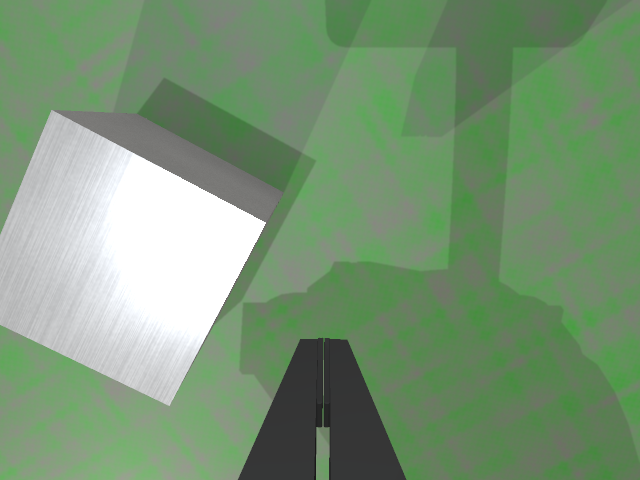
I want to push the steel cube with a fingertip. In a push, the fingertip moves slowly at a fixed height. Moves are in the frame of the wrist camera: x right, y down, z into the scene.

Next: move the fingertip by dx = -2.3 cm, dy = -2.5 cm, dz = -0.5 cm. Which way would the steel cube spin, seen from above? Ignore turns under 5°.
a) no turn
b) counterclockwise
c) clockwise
b

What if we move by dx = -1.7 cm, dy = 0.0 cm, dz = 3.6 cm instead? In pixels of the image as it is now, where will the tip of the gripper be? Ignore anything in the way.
(268, 325)

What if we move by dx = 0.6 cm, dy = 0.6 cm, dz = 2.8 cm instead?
(343, 350)
